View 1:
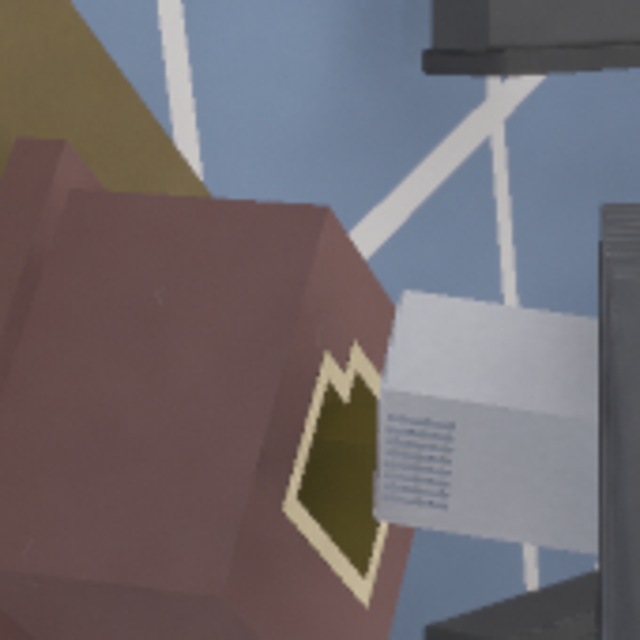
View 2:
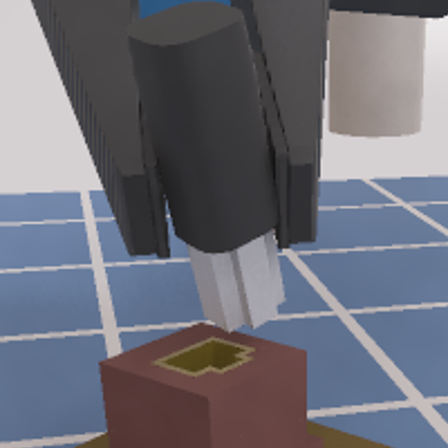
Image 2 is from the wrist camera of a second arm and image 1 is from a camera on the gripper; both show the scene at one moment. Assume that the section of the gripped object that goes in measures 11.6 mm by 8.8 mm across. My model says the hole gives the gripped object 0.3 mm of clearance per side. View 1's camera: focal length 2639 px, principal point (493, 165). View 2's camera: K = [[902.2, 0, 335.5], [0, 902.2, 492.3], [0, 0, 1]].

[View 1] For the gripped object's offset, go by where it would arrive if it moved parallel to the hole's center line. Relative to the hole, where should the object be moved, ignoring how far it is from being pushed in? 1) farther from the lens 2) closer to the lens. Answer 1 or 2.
1
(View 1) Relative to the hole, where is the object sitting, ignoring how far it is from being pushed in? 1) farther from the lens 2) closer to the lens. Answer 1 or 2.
2
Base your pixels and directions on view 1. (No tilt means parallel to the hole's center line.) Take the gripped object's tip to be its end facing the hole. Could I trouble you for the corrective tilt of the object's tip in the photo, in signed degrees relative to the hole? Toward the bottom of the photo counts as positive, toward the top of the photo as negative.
+3°
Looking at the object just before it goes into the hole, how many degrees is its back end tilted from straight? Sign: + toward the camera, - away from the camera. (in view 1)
-17°
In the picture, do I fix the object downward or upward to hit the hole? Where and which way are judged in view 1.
Fix it downward in the picture.
